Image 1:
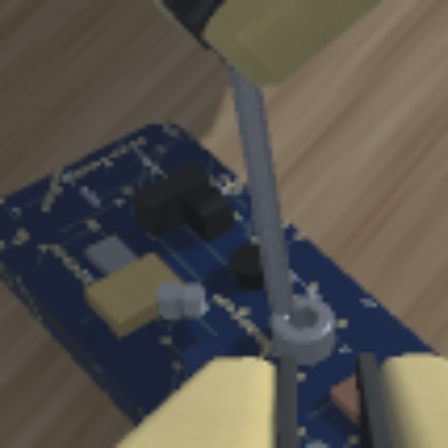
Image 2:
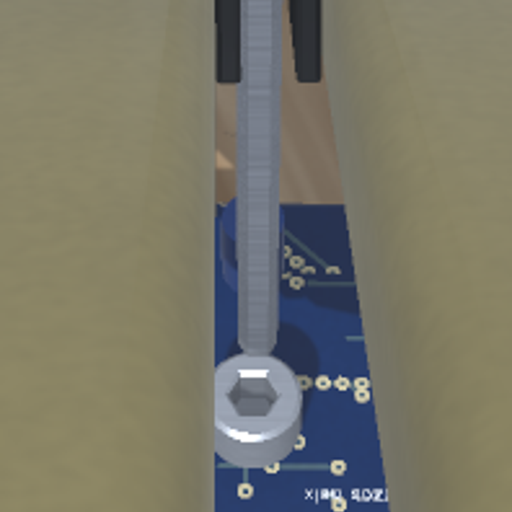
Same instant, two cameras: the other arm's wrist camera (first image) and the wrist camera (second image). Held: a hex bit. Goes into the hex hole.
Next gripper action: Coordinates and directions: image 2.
Tilt the hex bit's upper end 4.6 degrees closer to the camera, pivoting on its tip. Shift the hex bit 3 mm closer to the camera. Then slide it straight in.
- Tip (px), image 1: (282, 307)
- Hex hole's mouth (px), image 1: (301, 317)
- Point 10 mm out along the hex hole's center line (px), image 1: (299, 261)
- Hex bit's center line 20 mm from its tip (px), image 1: (264, 196)
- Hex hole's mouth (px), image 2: (253, 393)
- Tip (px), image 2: (257, 343)
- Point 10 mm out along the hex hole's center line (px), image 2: (253, 327)
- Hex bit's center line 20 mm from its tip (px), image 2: (258, 181)
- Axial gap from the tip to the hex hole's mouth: 3 mm
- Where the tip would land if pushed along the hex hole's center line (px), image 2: (257, 364)
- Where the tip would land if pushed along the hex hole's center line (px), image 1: (283, 325)
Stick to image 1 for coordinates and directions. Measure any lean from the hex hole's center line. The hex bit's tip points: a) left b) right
b
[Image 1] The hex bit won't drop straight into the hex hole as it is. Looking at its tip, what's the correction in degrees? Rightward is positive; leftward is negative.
-3.8°
